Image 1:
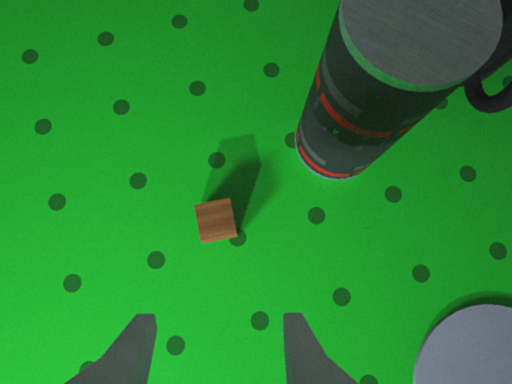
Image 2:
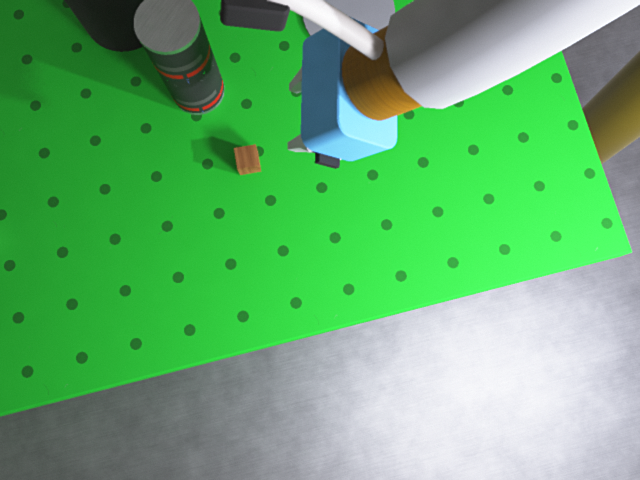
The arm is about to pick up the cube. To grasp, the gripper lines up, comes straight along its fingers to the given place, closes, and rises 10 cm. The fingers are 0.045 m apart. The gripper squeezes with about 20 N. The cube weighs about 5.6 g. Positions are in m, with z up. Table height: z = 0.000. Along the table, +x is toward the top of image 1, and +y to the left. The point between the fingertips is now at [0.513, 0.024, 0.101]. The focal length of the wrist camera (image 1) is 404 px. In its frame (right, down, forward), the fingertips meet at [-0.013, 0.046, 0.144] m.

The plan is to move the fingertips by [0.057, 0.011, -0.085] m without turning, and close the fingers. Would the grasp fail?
No.
